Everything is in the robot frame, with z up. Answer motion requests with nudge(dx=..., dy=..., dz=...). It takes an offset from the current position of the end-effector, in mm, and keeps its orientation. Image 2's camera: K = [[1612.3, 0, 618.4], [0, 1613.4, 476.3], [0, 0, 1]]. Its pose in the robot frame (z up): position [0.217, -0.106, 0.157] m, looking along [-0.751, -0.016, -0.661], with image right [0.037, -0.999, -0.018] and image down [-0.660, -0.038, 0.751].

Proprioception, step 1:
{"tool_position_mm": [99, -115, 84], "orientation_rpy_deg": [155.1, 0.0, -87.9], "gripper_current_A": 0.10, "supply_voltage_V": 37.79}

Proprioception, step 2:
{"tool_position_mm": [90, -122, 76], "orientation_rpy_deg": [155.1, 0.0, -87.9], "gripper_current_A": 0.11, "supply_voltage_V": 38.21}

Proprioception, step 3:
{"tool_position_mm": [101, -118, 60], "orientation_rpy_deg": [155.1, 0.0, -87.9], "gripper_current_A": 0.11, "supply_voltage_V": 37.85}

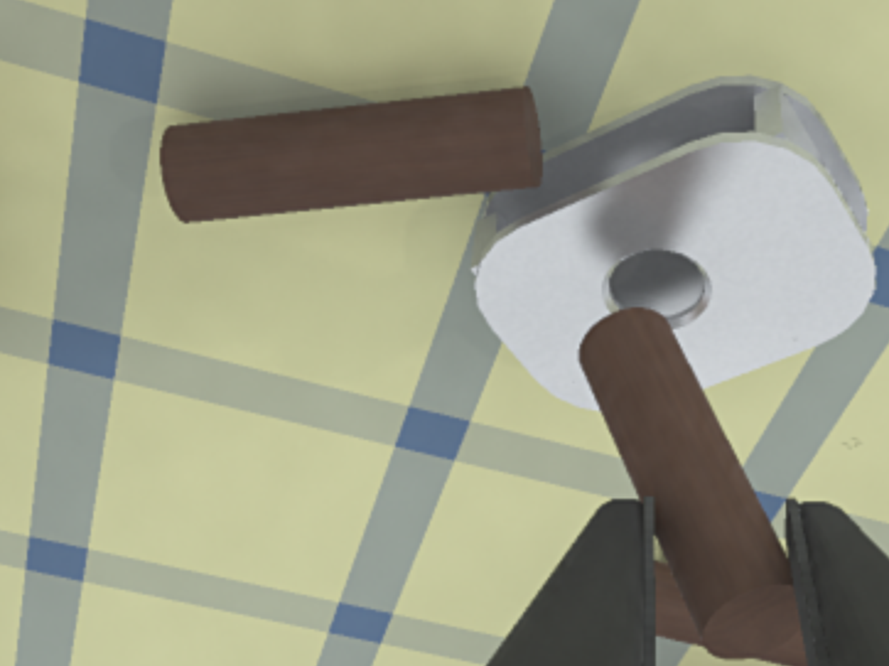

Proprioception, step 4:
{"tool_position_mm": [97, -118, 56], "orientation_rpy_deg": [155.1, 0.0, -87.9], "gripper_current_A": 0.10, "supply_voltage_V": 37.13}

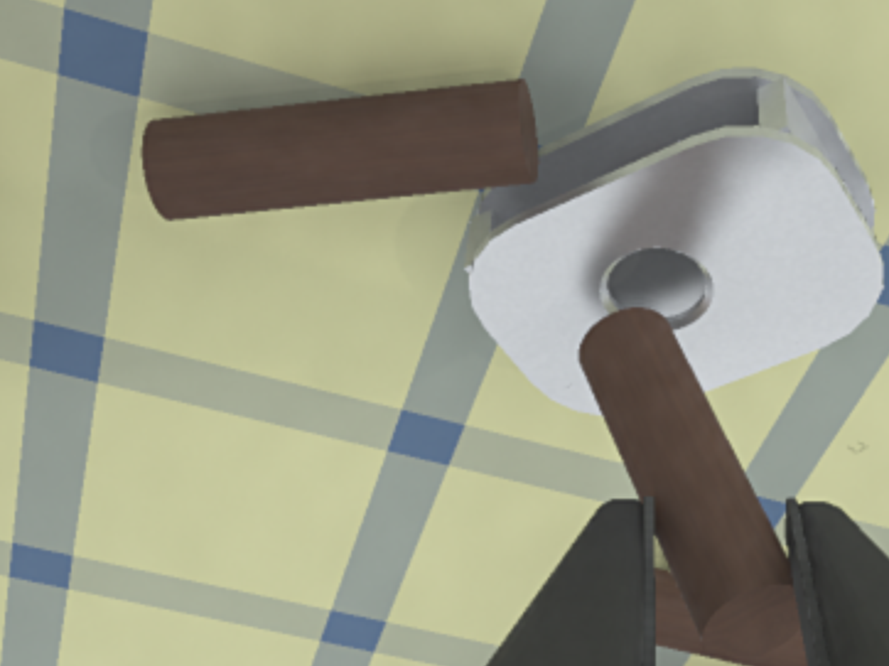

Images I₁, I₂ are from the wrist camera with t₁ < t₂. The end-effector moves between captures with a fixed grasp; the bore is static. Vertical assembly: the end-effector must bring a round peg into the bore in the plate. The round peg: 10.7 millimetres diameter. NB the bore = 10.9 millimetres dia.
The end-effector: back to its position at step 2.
nudge(dx=-7, dy=-4, dz=20)
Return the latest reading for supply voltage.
37.13 V
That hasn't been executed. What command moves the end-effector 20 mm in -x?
nudge(dx=-20, dy=0, dz=0)
